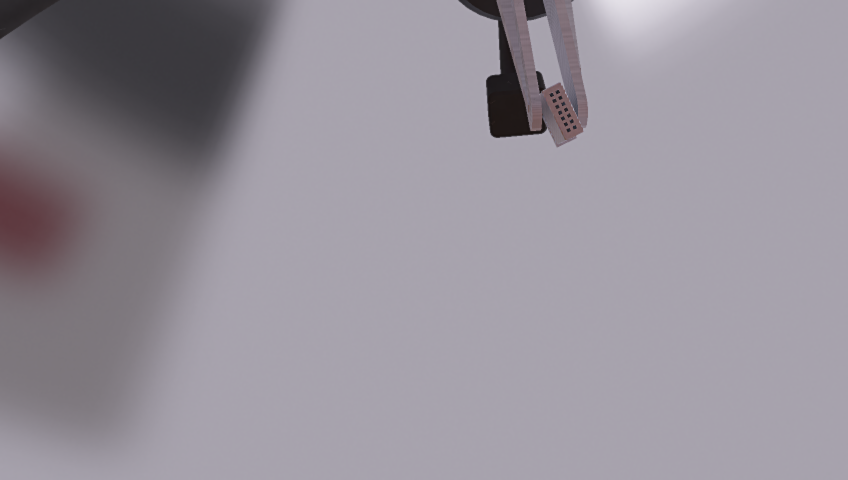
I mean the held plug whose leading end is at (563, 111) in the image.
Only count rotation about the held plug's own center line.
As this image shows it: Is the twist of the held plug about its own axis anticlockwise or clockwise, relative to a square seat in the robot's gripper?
anticlockwise
